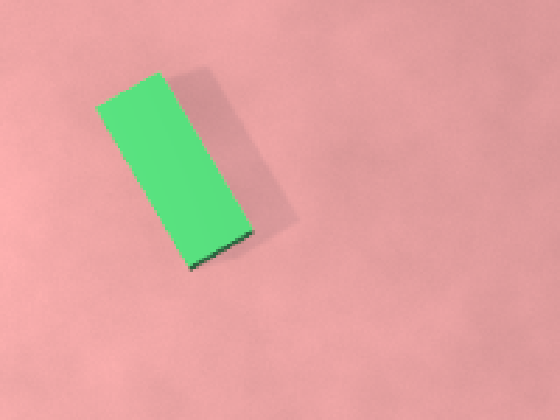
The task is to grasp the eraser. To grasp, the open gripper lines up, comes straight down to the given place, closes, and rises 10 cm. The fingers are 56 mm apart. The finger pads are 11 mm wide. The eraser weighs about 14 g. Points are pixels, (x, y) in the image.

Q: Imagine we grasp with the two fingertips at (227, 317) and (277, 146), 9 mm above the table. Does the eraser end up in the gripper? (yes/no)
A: no
